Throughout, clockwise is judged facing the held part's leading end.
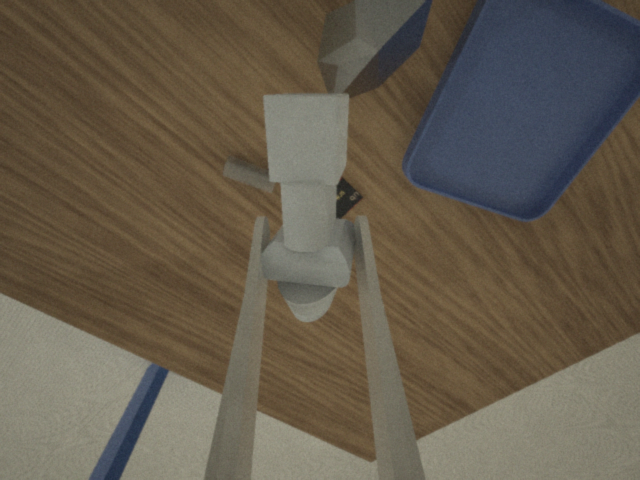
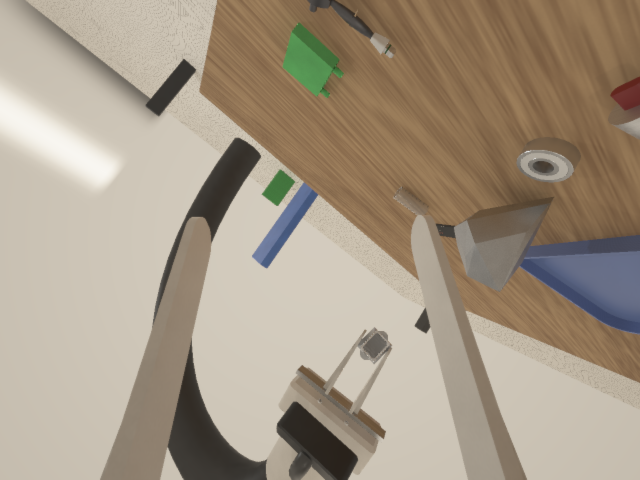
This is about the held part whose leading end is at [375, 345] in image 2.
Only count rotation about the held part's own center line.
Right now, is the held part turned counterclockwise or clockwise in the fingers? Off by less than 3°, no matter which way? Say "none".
Clockwise
